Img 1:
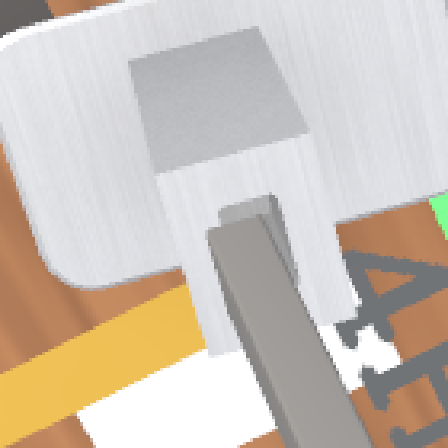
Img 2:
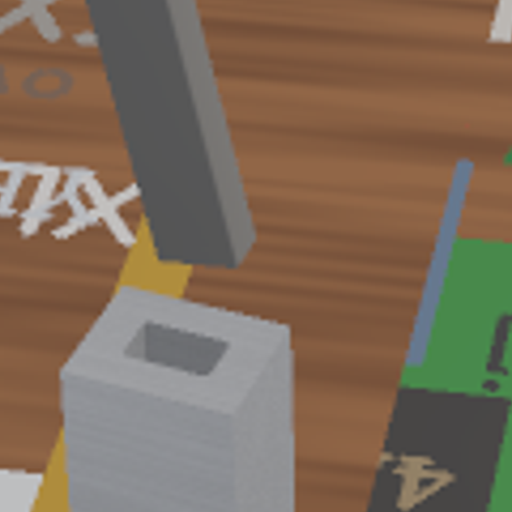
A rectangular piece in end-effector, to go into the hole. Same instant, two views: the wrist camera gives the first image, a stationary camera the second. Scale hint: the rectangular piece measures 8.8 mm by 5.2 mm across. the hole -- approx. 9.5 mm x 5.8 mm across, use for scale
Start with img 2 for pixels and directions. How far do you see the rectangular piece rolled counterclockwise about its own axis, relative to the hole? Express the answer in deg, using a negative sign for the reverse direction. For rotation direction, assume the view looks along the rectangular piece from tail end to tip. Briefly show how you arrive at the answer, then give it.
Across its tip, its midline runs from (166, 244) to (247, 252)
Matched to the hole, that would run from (166, 244) to (247, 252)
So it's rolled about 0°
=> 0
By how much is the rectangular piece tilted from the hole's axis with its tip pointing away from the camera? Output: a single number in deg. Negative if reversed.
-1
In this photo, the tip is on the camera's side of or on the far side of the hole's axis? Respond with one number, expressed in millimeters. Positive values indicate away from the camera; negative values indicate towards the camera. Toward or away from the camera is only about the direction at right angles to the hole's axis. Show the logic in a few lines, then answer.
Img 2: tip at (206, 248), hole at (176, 348)
Img 1: tip at (245, 266), hole at (259, 248)
Let g be the gap along the axis, d the offset away from img 2's camera, and s the offset to the right in img 2
s ≈ 3.5 mm
In img 2 it looks 9.6 mm out along the axis: 0.78 g + 0.62 d = 9.6
In img 1 it looks -1.7 mm across the axis (right is positive): -0.93 d - 0.36 s = -1.7
Solving: g = 11.9 mm, d = 0.5 mm
=> +0.5
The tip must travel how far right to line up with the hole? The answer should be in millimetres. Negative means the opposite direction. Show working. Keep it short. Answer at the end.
Tip at (206, 248), hole at (176, 348)
Gap along the axis ≈ 11.9 mm
Pushed straight in, it lands at (210, 344)
Its miss has a component of 34.7 px right
Scale that way ≈ 10.03 px/mm
Offset = 34.7 / 10.03 = 3.5 mm
=> -3.5
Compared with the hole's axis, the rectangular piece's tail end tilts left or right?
Left
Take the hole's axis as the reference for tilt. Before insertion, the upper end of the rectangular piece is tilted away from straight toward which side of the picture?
Left
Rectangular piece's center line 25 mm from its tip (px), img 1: (312, 413)
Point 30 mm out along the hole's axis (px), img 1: (301, 366)
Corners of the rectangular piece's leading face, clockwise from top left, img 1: (204, 230), (261, 213), (284, 300), (229, 317)
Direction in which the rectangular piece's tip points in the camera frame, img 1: [-0.29, -0.61, 0.74]
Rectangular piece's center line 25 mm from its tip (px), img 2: (150, 39)
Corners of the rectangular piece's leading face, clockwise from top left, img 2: (177, 228), (257, 235), (237, 268), (156, 261)
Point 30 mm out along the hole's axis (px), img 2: (164, 100)
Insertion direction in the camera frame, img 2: [0.03, 0.86, 0.51]
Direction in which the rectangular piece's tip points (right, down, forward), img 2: [0.21, 0.85, 0.49]
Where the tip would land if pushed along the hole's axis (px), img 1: (231, 224)
